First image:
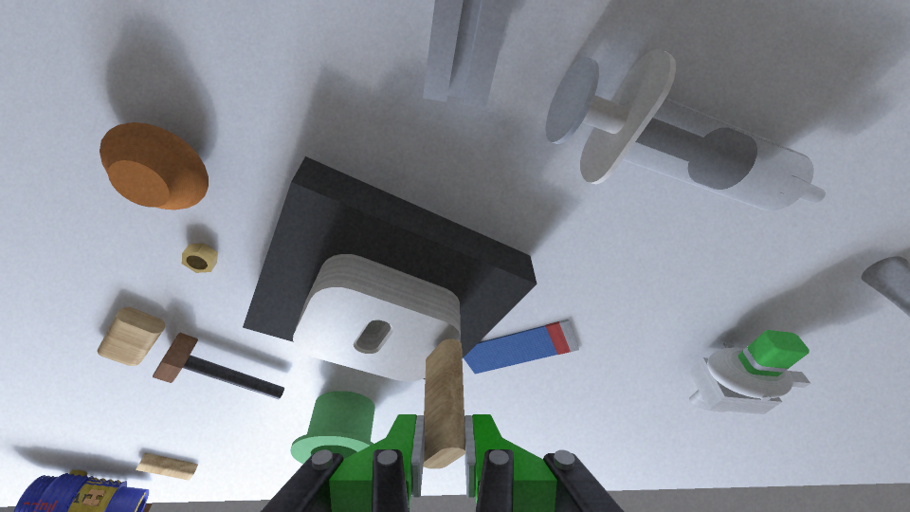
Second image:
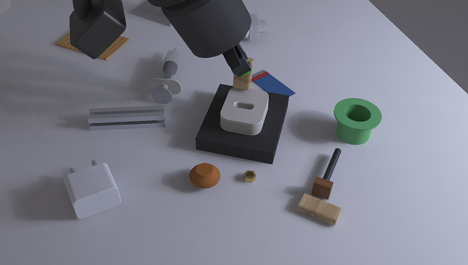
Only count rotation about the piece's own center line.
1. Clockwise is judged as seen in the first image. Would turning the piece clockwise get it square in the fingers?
no

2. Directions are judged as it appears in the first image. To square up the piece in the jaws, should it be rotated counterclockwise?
yes

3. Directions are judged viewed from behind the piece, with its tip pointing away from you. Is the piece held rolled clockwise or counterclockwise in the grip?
clockwise

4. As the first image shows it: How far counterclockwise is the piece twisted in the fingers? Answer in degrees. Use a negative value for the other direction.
-28
